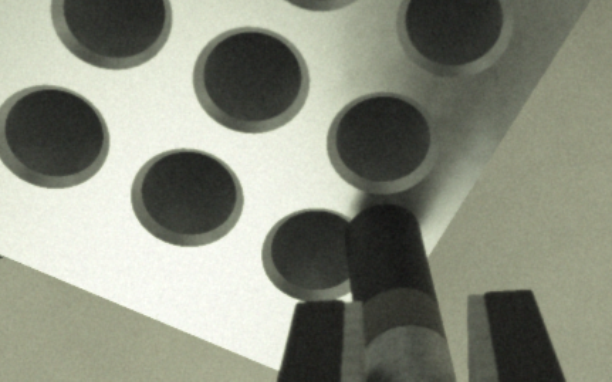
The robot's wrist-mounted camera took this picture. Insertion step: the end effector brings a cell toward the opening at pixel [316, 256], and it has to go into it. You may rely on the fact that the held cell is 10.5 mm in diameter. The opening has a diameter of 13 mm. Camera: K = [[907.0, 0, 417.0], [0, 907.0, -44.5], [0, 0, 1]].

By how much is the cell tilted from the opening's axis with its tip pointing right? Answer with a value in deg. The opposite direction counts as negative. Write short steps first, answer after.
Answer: Tip at (382, 233)
20 mm back along its center line: (402, 344)
If it were straight, that would be at (383, 331)
The difference has a component of 20.1 px right
At about 8.52 px/mm, that's 20.1 / 8.52 = 2.4 mm
Its rear end leans asin(2.4 / 20) = 7° that way, so its tip points left
Final answer: -7

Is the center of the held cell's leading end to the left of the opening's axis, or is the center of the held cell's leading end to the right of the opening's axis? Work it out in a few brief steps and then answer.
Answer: Tip at (382, 233), opening at (316, 256)
Gap along the axis ≈ 1.9 mm
Pushed straight in, it lands at (382, 225)
Its miss has a component of 64.3 px right
Scale that way ≈ 7.13 px/mm
Offset = 64.3 / 7.13 = 9.0 mm
Final answer: right

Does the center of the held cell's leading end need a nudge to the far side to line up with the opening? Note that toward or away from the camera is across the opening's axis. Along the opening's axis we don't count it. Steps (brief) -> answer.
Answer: Tip at (382, 233), opening at (316, 256)
Gap along the axis ≈ 1.9 mm
Pushed straight in, it lands at (382, 225)
Its miss has a component of 32.6 px to the near side
Scale that way ≈ 6.2 px/mm
Offset = 32.6 / 6.2 = 5.3 mm
Final answer: yes

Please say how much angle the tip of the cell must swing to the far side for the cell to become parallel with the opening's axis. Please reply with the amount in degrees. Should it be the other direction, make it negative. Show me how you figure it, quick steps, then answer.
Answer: Tip at (382, 233)
20 mm back along its center line: (402, 344)
If it were straight, that would be at (383, 331)
The difference has a component of 13.9 px to the far side
At about 7.18 px/mm, that's 13.9 / 7.18 = 1.9 mm
Its rear end leans asin(1.9 / 20) = 5° that way, so its tip points to the near side
Final answer: 5

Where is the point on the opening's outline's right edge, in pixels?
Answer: (362, 257)

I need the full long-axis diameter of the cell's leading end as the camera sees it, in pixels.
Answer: 73 px

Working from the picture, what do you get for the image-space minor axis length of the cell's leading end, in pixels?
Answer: 58 px

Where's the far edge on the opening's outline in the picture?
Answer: (314, 295)

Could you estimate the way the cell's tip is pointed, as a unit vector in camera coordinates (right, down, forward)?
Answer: [-0.15, -0.38, 0.91]

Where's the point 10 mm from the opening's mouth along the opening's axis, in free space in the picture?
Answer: (311, 301)

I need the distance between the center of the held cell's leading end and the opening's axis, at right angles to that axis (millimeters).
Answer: 10.4 mm
